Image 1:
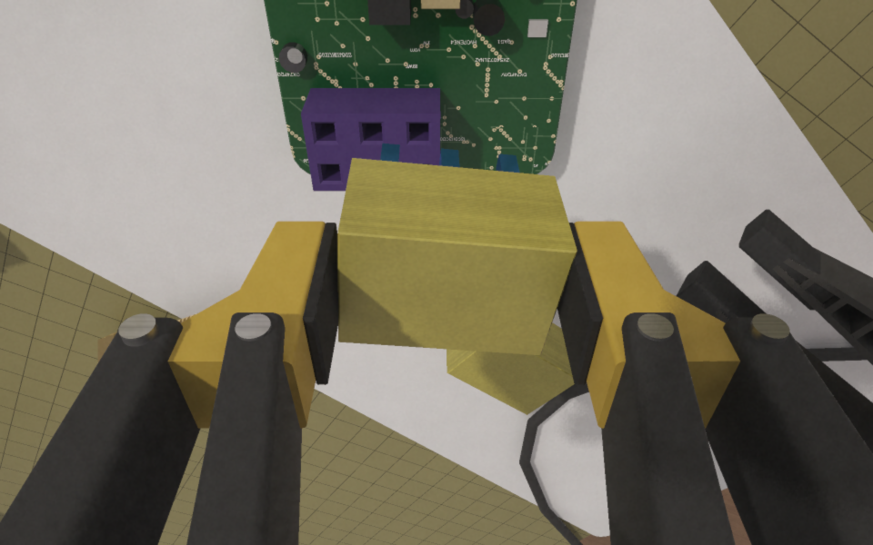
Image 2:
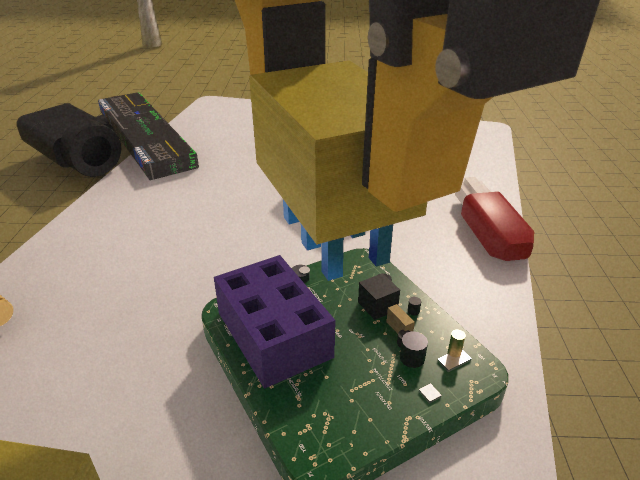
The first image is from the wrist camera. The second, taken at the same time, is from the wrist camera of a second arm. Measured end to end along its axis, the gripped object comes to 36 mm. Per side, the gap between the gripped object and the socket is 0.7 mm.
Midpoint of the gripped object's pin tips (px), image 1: (445, 181)
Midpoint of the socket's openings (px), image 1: (373, 154)
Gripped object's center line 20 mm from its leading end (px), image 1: (447, 239)
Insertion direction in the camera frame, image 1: [0.00, -0.65, 0.76]
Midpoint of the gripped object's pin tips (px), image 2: (333, 238)
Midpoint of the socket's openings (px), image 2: (271, 297)
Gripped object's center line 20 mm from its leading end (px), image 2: (334, 165)
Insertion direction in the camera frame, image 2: [0.00, 0.81, 0.58]
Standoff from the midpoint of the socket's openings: 29.0 mm
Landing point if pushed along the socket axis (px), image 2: (331, 324)
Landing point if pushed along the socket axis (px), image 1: (443, 119)

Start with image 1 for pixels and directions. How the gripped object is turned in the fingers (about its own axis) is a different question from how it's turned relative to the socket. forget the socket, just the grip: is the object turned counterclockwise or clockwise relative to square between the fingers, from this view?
clockwise

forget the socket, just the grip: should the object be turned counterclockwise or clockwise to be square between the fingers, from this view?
counterclockwise

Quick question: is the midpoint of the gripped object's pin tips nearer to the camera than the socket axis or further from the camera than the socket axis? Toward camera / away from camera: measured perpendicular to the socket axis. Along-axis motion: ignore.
Nearer

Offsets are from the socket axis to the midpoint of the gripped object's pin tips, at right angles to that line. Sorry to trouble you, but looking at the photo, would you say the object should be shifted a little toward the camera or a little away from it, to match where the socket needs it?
away

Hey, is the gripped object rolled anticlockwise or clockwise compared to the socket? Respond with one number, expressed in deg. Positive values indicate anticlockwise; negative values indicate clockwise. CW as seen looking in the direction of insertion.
-6.1

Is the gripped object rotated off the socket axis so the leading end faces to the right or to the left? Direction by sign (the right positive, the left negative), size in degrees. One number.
-0.4

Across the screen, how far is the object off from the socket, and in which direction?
17.2 mm to the right

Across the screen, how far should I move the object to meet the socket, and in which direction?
17.2 mm to the left
